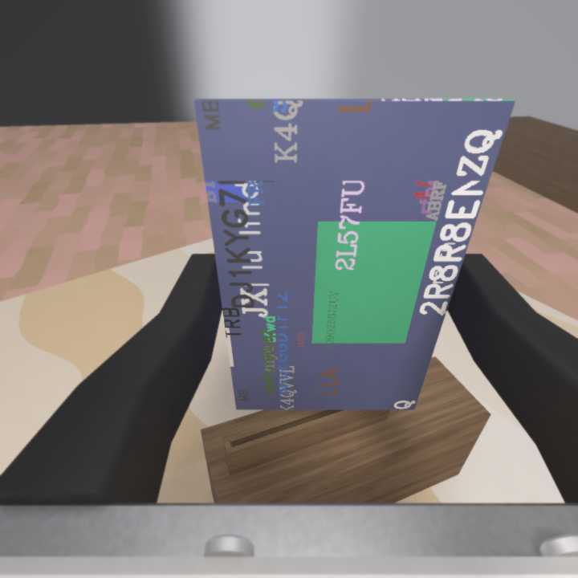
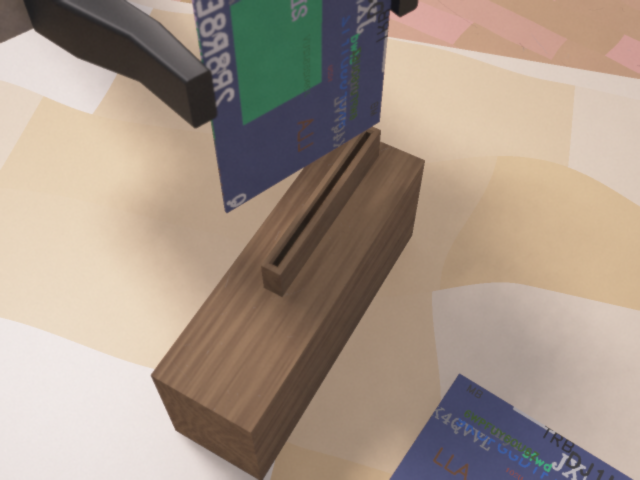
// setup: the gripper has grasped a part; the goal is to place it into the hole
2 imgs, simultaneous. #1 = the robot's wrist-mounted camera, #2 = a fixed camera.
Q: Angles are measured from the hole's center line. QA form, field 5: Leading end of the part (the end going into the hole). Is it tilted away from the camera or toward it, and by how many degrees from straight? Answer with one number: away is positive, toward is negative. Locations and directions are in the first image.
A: 2°

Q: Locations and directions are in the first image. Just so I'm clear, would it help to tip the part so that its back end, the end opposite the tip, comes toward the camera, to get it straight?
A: No

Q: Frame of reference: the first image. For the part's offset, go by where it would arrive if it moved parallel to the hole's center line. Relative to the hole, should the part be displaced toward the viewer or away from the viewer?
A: Away from the viewer

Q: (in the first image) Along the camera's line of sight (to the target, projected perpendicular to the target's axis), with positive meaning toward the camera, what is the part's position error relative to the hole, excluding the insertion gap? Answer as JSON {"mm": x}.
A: {"mm": 4.4}

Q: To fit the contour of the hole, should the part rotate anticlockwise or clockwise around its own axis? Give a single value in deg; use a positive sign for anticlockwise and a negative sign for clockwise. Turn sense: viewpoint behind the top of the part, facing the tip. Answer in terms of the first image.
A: 22

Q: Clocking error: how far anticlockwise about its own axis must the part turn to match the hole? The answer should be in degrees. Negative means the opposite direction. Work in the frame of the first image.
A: 22

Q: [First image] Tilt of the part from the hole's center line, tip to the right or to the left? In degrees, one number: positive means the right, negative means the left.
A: 1

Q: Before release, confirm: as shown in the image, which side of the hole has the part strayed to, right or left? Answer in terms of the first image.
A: Right

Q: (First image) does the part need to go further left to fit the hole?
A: yes
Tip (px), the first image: [325, 409]
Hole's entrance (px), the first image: [312, 416]
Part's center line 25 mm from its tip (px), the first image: [330, 351]
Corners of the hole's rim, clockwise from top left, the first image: [232, 439], [380, 391], [383, 395], [234, 444]
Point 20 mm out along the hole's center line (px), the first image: [317, 374]
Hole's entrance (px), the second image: [324, 193]
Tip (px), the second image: [305, 165]
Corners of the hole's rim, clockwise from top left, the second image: [365, 131], [370, 133], [278, 264], [272, 261]
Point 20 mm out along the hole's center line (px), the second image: [324, 148]
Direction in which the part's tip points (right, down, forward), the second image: [0.01, 0.58, 0.82]
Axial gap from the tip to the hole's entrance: 10.4 mm
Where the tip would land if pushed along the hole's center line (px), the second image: [306, 188]
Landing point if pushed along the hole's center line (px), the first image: [322, 429]
